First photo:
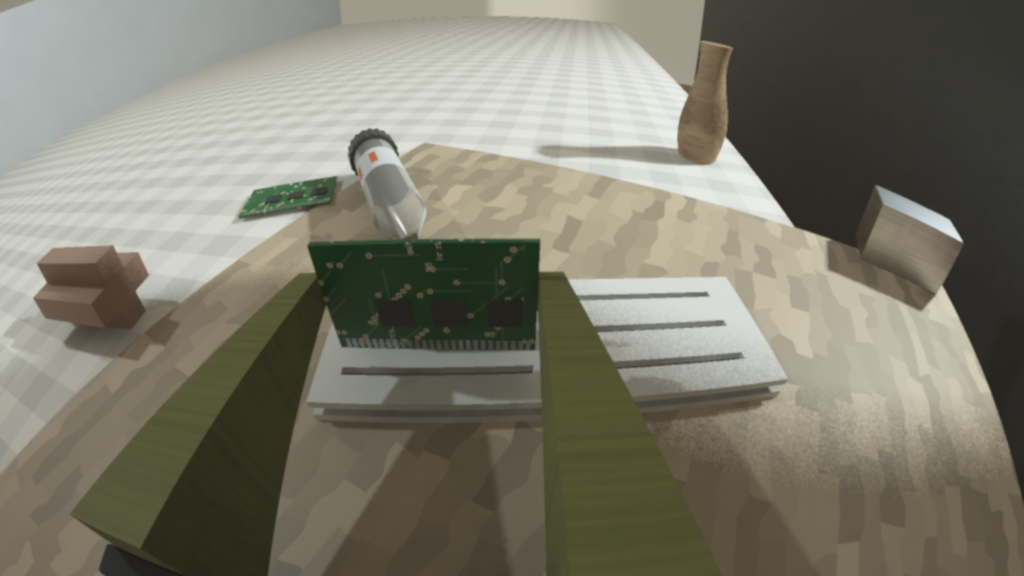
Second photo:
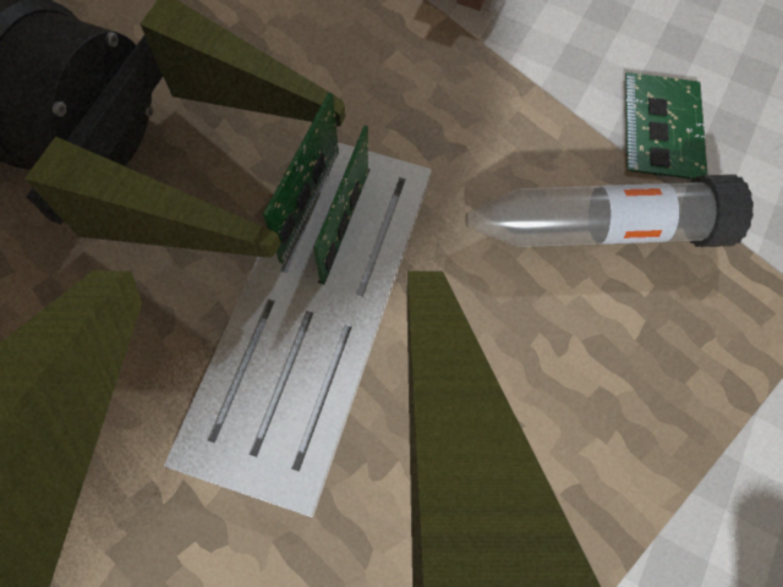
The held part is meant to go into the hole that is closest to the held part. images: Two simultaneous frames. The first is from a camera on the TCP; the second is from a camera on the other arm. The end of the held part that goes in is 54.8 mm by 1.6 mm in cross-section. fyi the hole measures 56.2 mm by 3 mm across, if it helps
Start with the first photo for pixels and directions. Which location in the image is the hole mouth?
(435, 371)
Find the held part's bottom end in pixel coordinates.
(435, 348)
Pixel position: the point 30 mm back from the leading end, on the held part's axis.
(420, 259)
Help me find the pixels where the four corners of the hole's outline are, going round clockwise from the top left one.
(342, 367), (533, 365), (534, 373), (340, 374)
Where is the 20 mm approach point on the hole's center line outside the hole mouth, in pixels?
(427, 319)
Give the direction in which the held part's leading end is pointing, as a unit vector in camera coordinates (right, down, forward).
[0.00, 0.77, 0.64]
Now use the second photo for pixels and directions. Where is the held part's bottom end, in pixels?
(310, 205)
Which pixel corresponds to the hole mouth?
(308, 212)
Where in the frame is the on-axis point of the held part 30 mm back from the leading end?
(301, 159)
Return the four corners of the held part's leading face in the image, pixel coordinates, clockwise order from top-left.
(334, 153), (338, 154), (283, 262), (280, 261)
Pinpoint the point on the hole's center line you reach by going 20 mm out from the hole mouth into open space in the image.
(303, 185)
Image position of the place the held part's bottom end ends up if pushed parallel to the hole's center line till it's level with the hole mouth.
(312, 215)
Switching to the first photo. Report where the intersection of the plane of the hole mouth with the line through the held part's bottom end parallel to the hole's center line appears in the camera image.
(438, 366)
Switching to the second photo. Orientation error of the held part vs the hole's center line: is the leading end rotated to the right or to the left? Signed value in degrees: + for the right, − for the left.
+0.7
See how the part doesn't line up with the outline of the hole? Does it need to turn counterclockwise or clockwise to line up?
counterclockwise
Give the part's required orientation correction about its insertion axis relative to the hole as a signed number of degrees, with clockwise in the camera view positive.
-3.1°
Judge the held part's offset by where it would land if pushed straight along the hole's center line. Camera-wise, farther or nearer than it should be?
Nearer
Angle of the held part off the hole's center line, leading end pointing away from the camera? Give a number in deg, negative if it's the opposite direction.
-1.5
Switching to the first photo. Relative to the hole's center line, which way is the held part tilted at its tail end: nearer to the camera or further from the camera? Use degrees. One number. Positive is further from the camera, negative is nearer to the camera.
-1.2
